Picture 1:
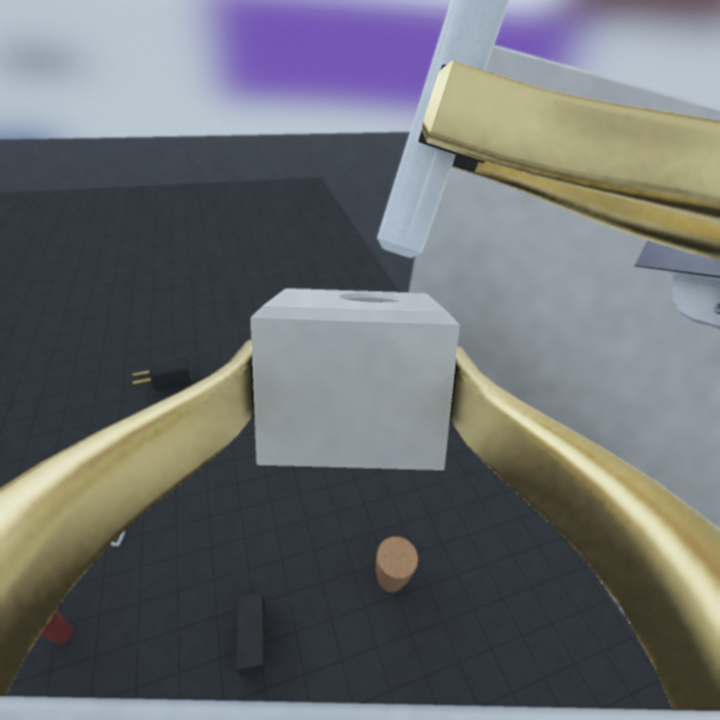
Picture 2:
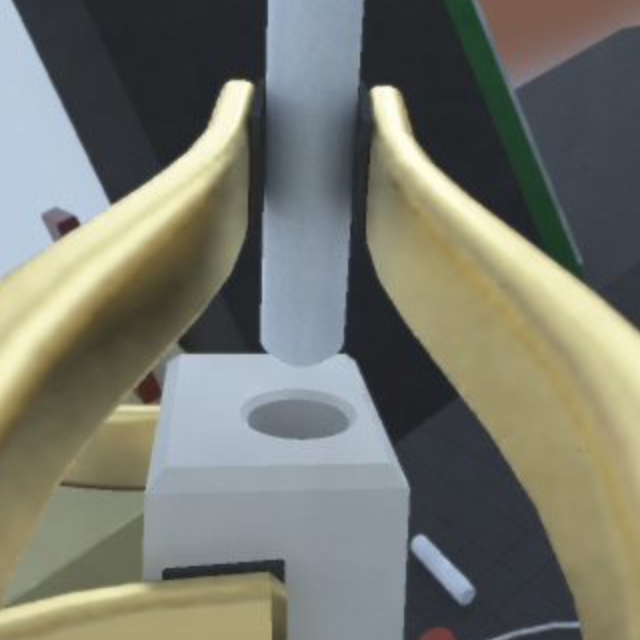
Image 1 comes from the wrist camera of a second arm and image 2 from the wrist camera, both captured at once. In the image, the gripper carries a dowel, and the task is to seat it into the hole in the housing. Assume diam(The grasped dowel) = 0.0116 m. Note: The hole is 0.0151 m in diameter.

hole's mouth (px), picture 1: [372, 297]
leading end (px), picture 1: [397, 252]
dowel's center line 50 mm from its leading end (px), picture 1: [472, 23]
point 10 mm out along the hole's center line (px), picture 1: [374, 257]
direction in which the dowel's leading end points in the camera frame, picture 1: [-0.30, 0.91, 0.30]
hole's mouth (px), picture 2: [298, 412]
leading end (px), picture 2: [301, 350]
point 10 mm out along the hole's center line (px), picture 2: [301, 346]
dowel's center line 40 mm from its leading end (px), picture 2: [312, 79]
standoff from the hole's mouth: 11 mm
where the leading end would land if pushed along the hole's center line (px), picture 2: [298, 429]
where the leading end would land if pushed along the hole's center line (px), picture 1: [394, 298]
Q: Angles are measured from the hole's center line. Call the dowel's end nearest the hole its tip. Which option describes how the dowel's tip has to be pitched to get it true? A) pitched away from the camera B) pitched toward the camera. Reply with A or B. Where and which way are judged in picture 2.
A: B
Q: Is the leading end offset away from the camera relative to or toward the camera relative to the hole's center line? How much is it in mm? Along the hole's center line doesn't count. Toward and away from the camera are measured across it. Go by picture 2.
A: toward, 6 mm
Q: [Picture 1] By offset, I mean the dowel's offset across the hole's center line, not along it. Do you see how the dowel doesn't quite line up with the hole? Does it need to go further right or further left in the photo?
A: It needs to go further left.
